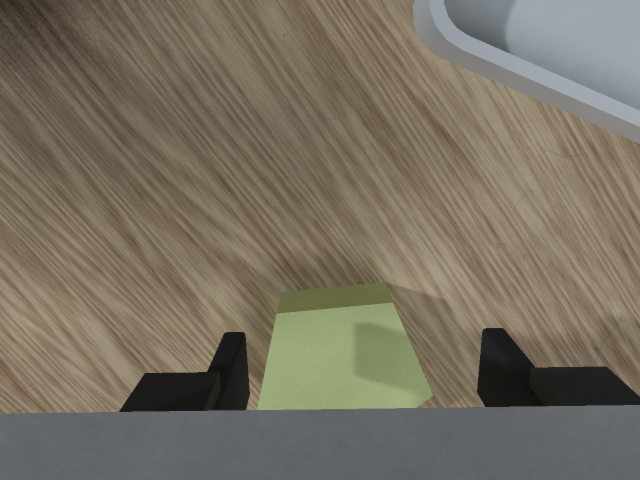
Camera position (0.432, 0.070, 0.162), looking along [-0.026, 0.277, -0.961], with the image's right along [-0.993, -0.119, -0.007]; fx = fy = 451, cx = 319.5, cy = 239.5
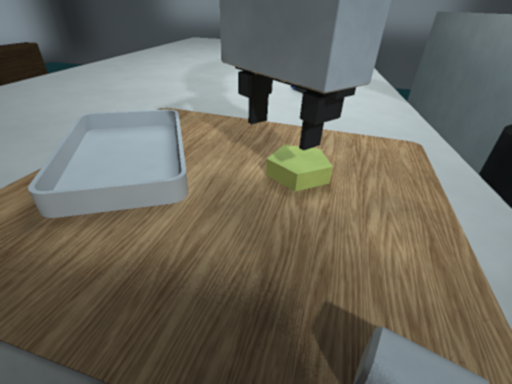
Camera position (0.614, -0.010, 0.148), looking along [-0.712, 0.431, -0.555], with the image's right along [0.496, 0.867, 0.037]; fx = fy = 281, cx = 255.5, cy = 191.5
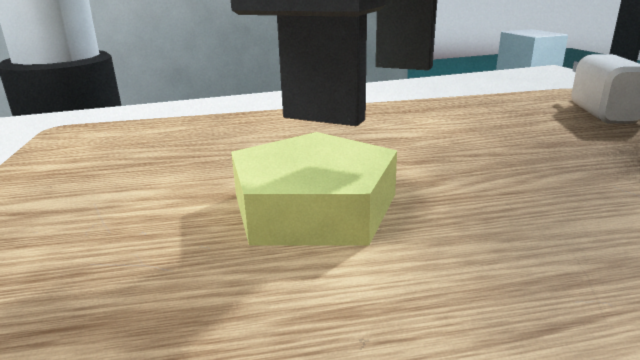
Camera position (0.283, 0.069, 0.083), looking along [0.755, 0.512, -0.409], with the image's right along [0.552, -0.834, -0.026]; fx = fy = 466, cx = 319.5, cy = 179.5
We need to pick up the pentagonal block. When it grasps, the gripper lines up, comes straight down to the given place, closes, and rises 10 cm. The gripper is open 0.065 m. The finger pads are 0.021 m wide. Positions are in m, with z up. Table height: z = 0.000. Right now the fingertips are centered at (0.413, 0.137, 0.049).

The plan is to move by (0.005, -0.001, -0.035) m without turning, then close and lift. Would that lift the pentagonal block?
Yes
